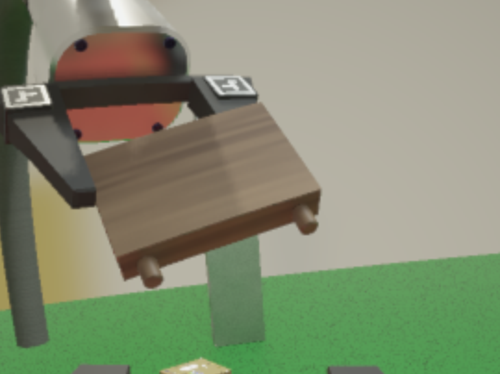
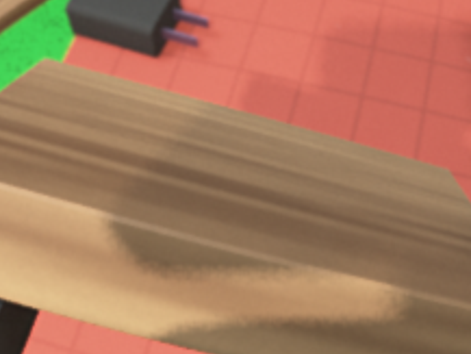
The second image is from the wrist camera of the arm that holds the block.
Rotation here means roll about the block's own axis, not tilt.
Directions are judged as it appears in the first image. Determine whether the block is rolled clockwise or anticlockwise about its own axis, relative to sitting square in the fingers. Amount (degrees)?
16° anticlockwise
